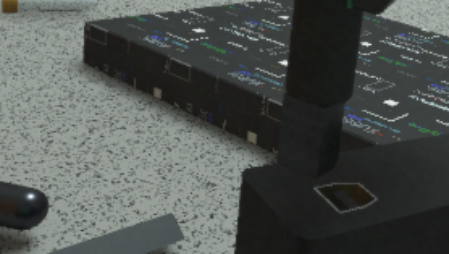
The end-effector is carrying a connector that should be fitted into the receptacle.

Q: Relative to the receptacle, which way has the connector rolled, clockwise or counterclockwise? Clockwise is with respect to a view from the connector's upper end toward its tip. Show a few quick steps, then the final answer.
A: Across its tip, its midline runs from [291, 155] to [330, 171]
Matched to the receptacle, that would run from [299, 153] to [322, 174]
So it's rolled about 24° counterclockwise
Answer: counterclockwise

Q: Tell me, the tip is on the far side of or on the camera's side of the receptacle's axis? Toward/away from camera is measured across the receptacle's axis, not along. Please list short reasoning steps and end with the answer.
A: Tip at [310, 163], receptacle at [347, 195]
Gap along the axis ≈ 7.4 mm
Pushed straight in, it lands at [305, 205]
Its miss has a component of 13.5 px towards the camera
Scale that way ≈ 2.99 px/mm
Offset = 13.5 / 2.99 = 4.5 mm
Answer: camera's side

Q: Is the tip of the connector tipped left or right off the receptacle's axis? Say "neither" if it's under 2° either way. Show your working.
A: Tip at [310, 163]
20 mm back along its center line: [324, 45]
If it were straight, that would be at [324, 45]
The difference has a component of 0.0 px left
At about 6.48 px/mm, that's 0.0 / 6.48 = 0.0 mm
Its upper end leans asin(0.0 / 20) = 0° that way
Answer: neither

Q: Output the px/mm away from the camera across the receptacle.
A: 2.9

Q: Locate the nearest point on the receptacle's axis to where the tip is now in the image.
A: [352, 155]
